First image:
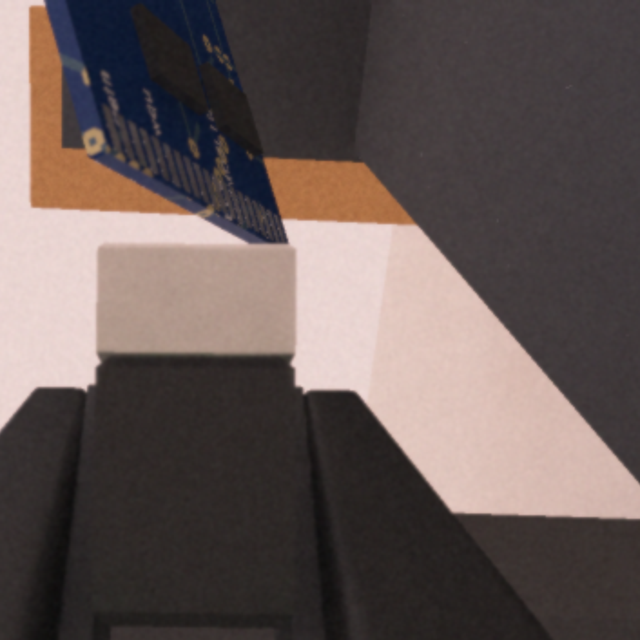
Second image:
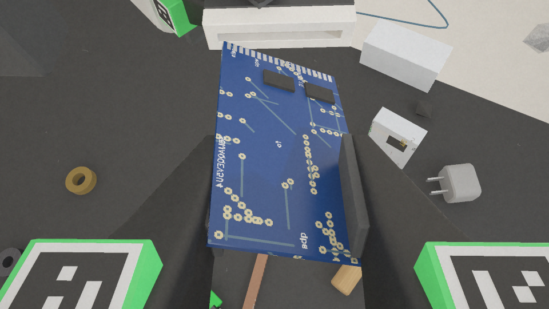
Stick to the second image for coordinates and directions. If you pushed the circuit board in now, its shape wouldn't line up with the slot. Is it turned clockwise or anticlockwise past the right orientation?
It's turned clockwise past it.

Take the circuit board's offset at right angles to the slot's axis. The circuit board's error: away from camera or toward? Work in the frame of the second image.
Away from the camera.

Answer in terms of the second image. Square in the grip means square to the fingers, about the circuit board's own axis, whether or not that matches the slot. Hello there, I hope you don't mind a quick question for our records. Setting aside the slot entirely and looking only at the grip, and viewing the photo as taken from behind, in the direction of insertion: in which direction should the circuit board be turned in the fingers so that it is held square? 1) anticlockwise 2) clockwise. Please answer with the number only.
1

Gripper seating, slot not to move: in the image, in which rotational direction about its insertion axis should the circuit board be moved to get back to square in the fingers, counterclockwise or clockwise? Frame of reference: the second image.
Counterclockwise

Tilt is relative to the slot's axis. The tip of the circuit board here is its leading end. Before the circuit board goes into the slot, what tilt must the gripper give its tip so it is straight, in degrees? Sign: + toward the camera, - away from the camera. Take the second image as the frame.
+16°

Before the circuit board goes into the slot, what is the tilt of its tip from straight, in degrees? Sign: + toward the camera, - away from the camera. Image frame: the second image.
-16°

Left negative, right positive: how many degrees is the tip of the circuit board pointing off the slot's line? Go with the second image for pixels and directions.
-3°

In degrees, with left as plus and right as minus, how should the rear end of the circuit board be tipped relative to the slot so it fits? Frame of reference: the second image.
+3°

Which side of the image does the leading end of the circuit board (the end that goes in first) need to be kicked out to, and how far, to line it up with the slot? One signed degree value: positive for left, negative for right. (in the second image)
-3°
